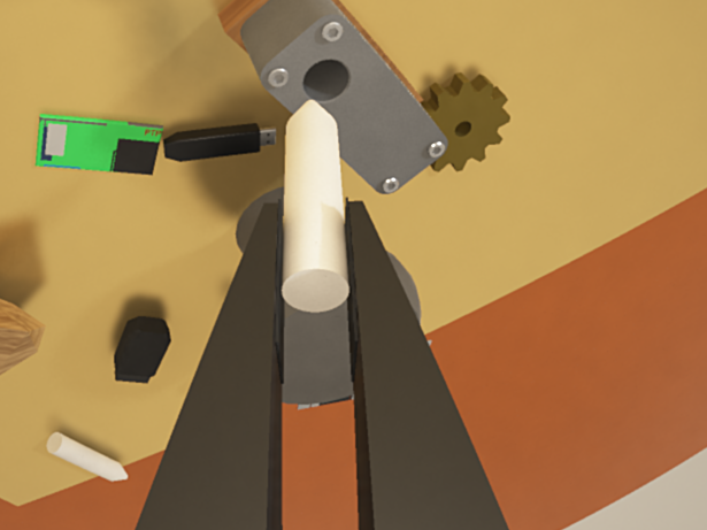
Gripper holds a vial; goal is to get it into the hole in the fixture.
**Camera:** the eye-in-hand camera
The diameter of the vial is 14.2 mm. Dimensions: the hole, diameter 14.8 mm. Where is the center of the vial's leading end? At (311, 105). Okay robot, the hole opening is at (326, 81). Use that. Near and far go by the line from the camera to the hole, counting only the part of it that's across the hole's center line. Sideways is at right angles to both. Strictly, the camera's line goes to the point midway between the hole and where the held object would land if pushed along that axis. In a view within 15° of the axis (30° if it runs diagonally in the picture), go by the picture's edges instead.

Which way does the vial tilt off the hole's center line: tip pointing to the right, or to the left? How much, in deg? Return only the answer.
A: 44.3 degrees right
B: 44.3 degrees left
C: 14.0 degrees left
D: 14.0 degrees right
D
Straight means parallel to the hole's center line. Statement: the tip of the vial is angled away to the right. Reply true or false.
true
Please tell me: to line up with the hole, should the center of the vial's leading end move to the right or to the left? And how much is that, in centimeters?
0.76 cm right
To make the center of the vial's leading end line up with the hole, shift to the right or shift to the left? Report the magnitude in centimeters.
0.76 cm right
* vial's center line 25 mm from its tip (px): (312, 156)
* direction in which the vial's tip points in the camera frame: [-0.01, -0.72, 0.69]
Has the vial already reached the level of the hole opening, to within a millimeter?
no
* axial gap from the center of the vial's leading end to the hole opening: 1.02 cm
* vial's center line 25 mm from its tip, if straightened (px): (336, 153)
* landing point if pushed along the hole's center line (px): (301, 88)
